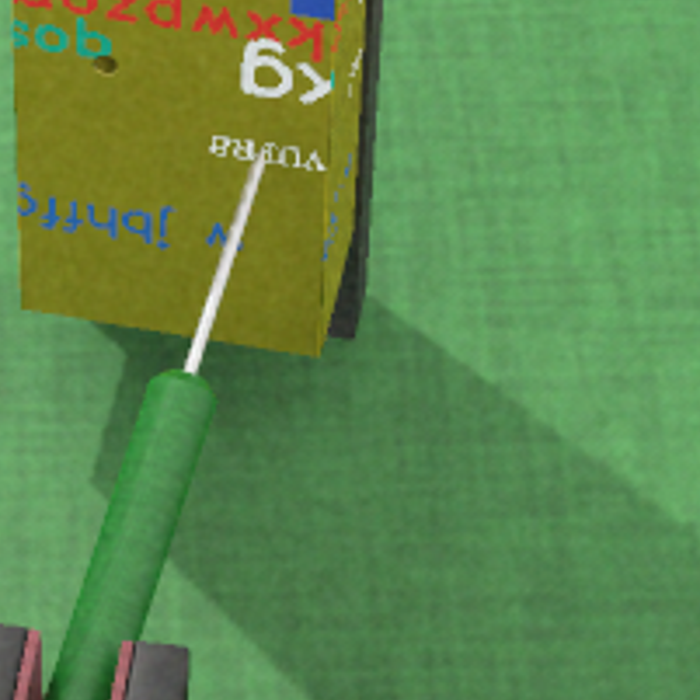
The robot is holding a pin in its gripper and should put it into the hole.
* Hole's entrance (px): (105, 65)
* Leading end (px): (263, 147)
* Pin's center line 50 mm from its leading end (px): (156, 474)
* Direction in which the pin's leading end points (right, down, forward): [0.30, -0.90, 0.32]
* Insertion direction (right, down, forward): [0.21, -0.72, 0.66]
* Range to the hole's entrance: 59.5 cm
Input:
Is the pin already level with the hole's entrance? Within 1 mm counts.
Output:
No
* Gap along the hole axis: 6.2 mm
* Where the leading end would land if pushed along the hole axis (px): (272, 116)
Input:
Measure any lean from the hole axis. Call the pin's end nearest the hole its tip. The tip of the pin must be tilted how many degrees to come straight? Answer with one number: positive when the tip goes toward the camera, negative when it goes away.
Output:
-23°
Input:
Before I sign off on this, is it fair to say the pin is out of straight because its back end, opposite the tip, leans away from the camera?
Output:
Yes
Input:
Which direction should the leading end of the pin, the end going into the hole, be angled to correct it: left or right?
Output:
left
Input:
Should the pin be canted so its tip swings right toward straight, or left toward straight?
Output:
Left
